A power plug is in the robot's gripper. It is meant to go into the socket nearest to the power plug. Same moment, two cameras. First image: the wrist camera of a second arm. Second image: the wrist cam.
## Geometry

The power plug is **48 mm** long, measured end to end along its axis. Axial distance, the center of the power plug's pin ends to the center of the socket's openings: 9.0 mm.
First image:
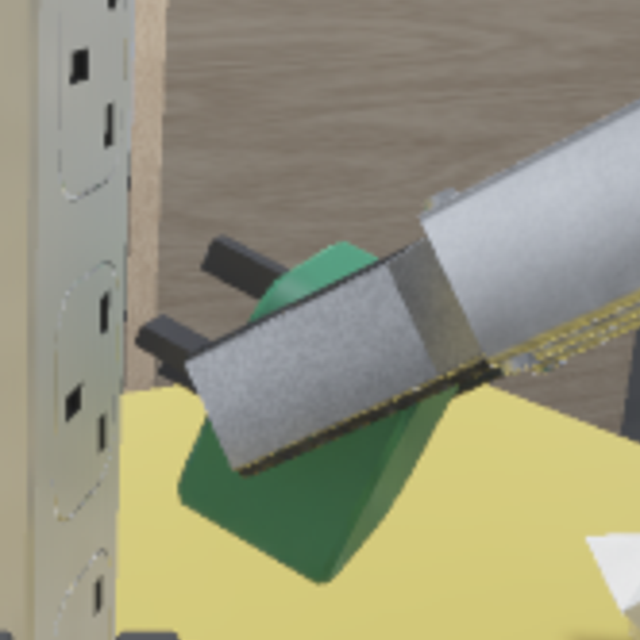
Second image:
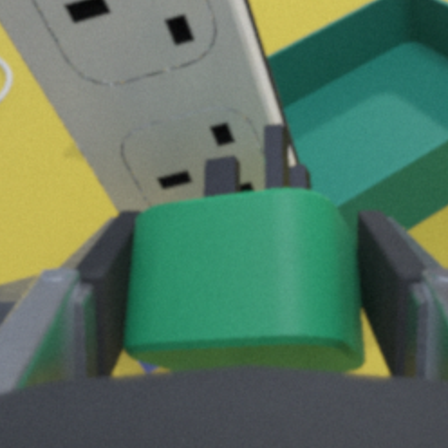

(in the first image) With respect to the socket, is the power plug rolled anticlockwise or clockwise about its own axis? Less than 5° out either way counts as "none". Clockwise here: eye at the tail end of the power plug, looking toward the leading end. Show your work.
Across its leading end, its midline runs from [138, 384] to [193, 246]
Matched to the socket, that would run from [136, 385] to [195, 245]
So it's rolled about 3° anticlockwise
Final answer: none

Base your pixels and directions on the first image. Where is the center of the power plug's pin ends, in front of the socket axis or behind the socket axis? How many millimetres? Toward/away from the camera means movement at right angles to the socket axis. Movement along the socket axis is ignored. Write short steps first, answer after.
The first image: leading end at [165, 317], socket at [87, 389]
The second image: leading end at [251, 155], socket at [201, 173]
Let g be the gap along the axis, d the offset away from the first image's camera, and s the offset downward in the first image
s ≈ -13.8 mm
In the first image it looks 12.1 mm out along the axis: 0.96 g + 0.28 d + 0.01 s = 12.1
In the second image it looks 12.4 mm across the axis (right is positive): 1.0 d + 0.02 s = 12.4
Solving: g = 9.1 mm, d = 12.7 mm
Final answer: behind, 12.7 mm

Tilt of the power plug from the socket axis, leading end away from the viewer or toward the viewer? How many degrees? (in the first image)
away, 4°
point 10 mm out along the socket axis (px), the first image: [144, 396]
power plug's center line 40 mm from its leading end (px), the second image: [251, 324]
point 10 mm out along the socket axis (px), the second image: [201, 199]
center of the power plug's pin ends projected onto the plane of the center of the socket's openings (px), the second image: [248, 132]
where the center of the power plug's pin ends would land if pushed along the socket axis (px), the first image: [115, 312]
